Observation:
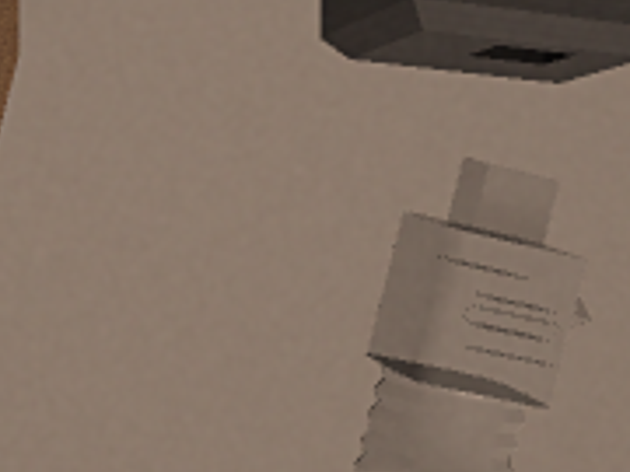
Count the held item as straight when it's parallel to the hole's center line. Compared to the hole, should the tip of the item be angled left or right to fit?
Left.
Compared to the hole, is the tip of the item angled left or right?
Right.
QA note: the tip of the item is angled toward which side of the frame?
Right
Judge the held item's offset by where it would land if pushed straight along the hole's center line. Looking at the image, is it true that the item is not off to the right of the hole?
Yes
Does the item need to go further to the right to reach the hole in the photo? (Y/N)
Y
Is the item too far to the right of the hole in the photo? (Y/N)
N
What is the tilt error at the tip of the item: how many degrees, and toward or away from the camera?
7.9° toward the camera
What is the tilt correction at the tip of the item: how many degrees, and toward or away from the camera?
7.9° away from the camera
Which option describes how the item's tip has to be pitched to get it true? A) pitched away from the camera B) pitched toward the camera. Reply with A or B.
A
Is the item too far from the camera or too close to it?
Too far from the camera, by 5.3 mm.
